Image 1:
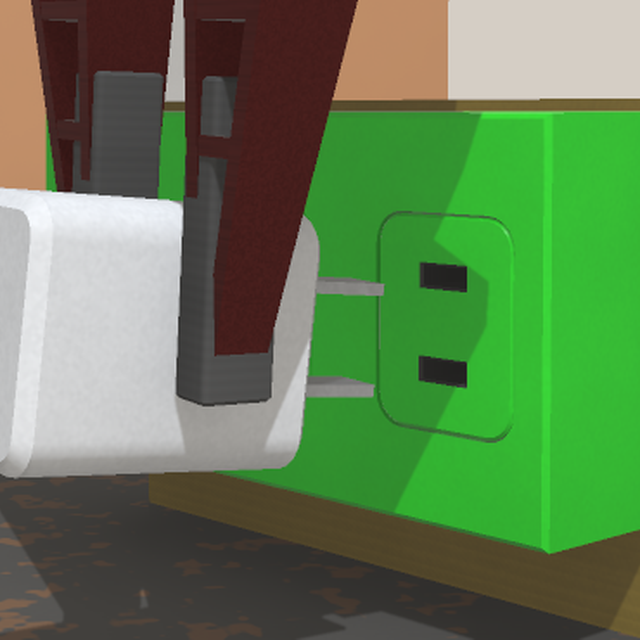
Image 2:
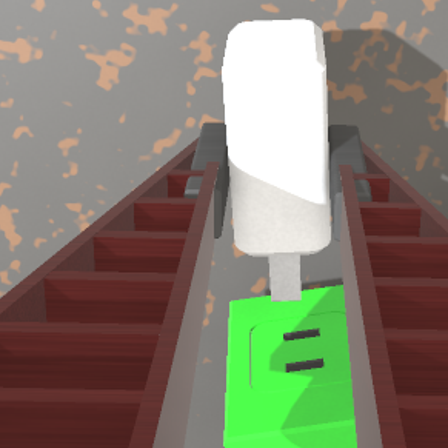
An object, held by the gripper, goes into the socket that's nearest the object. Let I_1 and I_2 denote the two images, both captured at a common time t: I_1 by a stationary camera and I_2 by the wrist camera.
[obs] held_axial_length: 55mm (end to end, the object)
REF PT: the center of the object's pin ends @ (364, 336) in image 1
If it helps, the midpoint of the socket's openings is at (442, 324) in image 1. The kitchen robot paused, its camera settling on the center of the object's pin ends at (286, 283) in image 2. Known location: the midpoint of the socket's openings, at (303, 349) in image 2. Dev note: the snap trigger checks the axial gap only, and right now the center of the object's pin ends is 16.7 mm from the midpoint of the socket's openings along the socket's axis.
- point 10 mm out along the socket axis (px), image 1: (391, 330)
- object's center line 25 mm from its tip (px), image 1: (205, 333)
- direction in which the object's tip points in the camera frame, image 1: [0.83, 0.06, 0.56]
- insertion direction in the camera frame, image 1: [0.77, -0.03, 0.63]
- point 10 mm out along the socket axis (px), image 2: (296, 309)
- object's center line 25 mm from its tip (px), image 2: (281, 179)
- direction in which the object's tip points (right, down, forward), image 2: [0.04, 0.92, 0.40]
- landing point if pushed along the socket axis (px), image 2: (296, 350)
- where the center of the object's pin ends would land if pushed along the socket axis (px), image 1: (450, 325)
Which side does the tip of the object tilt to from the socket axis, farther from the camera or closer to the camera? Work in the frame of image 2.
farther
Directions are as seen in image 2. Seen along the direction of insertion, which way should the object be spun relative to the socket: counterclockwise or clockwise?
It should be spun counterclockwise.
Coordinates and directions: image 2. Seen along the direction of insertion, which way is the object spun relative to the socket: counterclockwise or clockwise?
It's spun clockwise.
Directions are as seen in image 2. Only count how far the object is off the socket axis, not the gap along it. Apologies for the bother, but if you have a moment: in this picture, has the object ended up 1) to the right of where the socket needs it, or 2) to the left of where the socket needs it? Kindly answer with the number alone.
2
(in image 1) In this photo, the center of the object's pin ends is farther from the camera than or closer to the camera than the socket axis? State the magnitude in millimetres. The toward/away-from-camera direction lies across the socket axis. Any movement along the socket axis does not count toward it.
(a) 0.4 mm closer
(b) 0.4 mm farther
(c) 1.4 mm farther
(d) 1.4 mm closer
d
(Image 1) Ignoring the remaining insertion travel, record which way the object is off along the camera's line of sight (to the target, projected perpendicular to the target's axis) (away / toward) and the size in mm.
Toward, 1.4 mm
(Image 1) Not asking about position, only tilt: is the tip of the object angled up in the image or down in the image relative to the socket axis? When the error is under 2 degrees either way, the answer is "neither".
down
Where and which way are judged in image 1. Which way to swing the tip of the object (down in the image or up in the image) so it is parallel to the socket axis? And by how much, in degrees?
6 degrees up
